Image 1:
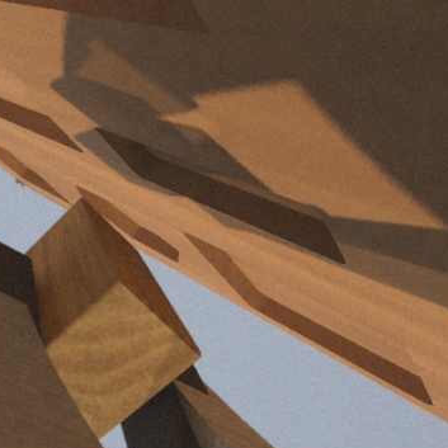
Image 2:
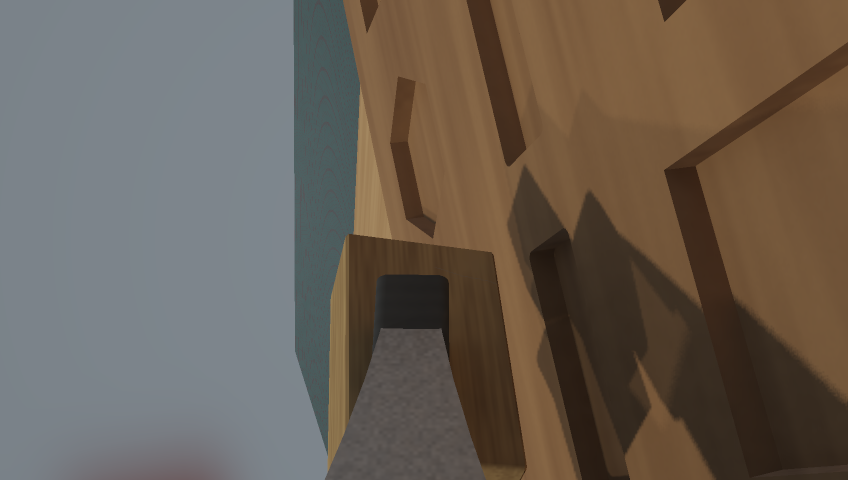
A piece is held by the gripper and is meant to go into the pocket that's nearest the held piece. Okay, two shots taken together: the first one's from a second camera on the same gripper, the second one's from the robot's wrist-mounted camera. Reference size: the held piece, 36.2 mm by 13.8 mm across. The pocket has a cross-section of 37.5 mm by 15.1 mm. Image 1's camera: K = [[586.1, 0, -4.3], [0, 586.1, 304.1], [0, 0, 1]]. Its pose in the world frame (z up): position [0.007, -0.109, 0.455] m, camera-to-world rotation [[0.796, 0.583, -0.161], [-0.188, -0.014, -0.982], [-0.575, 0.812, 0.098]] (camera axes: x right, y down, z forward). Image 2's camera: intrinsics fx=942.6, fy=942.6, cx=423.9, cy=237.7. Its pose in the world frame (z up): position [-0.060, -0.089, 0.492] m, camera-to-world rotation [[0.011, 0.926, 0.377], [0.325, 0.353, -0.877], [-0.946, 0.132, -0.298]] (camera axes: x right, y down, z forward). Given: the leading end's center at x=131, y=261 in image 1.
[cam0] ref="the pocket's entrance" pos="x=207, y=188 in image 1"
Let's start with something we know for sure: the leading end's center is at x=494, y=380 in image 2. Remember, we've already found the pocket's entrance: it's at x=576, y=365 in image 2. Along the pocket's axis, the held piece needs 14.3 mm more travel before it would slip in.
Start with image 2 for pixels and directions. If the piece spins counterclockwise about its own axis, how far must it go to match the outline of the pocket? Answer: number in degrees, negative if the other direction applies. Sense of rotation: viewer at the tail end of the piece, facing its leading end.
-30
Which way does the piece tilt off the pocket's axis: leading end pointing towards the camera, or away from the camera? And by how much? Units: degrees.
3 degrees towards
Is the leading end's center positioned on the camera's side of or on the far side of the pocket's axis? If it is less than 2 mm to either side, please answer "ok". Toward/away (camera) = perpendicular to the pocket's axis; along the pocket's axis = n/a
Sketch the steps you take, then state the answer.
Image 2: leading end at x=494, y=380, pocket at x=576, y=365
Image 1: leading end at x=131, y=261, pocket at x=207, y=188
Let g be the gap along the axis, d the offset away from image 2's camera, and s the offset downward in image 2
s ≈ -0.1 mm
In image 2 it looks 11.1 mm out along the axis: 0.91 g + 0.42 d = 11.1
In image 1 it looks -2.4 mm across the axis (right is positive): 0.54 d + 0.84 s = -2.4
Solving: g = 14.2 mm, d = -4.3 mm
Final answer: camera's side
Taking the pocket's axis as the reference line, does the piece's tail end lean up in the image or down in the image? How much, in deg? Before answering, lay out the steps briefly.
Leading end at x=494, y=380
20 mm back along its center line: x=347, y=365
If it were straight, that would be at x=350, y=408
The difference has a component of 42.4 px up in the image
At about 7.82 px/mm, that's 42.4 / 7.82 = 5.4 mm
Its tail end leans asin(5.4 / 20) = 16° that way, so its leading end points down in the image
Final answer: 16 degrees up
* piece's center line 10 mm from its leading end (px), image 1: x=78, y=310
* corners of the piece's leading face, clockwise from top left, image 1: x=81, y=195, x=138, y=251, x=205, y=357, x=120, y=277
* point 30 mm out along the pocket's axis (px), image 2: x=375, y=403
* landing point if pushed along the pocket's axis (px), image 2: x=589, y=362
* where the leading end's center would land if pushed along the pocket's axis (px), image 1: x=196, y=173
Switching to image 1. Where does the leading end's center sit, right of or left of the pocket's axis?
left
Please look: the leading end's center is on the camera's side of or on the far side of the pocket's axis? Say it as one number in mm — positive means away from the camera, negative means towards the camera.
-3.6
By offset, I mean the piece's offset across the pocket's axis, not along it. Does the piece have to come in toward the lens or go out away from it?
out
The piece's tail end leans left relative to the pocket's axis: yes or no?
yes
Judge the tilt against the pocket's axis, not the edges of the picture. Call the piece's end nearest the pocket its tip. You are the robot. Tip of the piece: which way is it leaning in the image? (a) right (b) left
a
